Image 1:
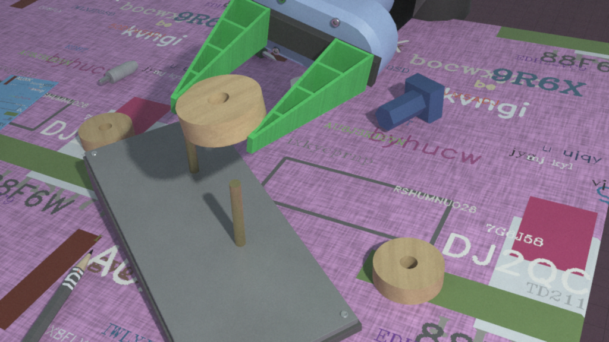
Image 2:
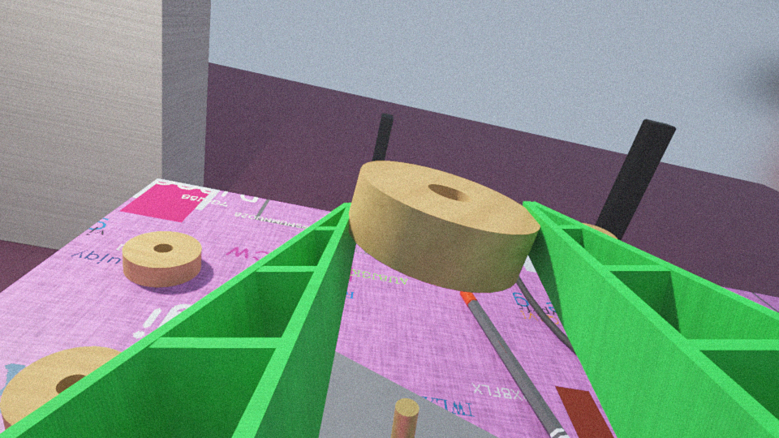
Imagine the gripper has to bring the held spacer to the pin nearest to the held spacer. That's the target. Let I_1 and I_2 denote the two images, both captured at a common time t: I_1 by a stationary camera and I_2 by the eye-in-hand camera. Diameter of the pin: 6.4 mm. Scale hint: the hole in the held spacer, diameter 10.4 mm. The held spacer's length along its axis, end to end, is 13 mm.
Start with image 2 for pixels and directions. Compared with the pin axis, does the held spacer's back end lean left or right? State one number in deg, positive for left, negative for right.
-10

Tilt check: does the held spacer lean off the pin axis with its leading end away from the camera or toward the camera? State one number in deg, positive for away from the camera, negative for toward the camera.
-2

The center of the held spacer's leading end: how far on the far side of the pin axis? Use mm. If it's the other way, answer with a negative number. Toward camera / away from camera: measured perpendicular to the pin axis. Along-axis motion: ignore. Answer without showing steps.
3

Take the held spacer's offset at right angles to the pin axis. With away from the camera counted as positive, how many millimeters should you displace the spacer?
-3 mm

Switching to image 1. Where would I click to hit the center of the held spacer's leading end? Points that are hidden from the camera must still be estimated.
[224, 120]

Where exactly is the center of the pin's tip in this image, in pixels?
[234, 183]

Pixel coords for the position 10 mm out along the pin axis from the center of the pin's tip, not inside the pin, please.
[233, 170]

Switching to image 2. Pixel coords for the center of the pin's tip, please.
[407, 407]

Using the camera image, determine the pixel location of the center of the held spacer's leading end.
[431, 244]

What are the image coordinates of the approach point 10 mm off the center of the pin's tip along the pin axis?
[411, 377]

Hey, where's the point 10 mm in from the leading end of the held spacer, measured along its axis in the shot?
[445, 206]

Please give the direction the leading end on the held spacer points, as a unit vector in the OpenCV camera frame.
[-0.27, 0.90, 0.33]

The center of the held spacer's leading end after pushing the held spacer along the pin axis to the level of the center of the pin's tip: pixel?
[408, 398]

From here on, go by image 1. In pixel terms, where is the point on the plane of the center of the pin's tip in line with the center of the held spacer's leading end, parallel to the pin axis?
[231, 186]
